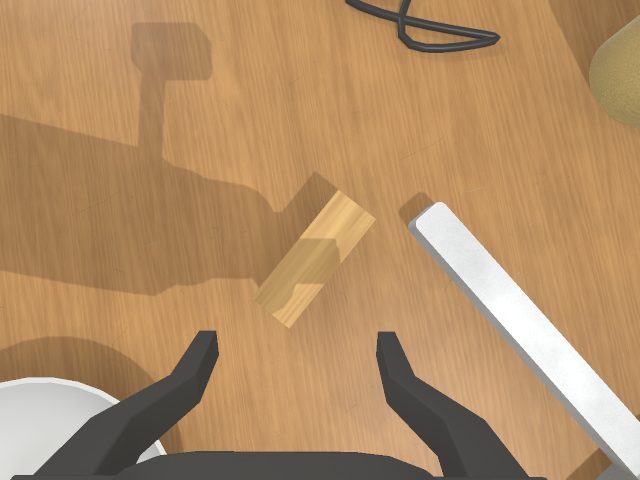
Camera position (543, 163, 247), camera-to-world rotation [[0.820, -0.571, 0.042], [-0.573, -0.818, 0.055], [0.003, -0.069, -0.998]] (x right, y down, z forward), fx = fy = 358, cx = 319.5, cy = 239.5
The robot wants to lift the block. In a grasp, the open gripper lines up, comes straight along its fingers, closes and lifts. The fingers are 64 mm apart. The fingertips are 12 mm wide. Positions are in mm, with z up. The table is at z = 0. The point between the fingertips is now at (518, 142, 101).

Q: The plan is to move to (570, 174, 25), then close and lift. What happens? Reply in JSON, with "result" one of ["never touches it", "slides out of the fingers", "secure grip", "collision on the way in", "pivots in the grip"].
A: {"result": "secure grip"}

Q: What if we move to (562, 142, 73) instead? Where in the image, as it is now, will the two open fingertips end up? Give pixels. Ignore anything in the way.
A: (308, 278) and (439, 279)

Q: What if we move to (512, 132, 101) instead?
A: (219, 372) and (379, 373)

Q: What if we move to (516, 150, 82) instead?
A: (216, 323) and (356, 324)

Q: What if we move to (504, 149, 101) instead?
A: (180, 349) and (339, 350)

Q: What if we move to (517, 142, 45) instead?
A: (244, 322) and (358, 323)

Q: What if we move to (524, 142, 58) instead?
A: (249, 319) and (372, 319)

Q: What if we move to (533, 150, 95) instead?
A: (239, 305) and (391, 306)
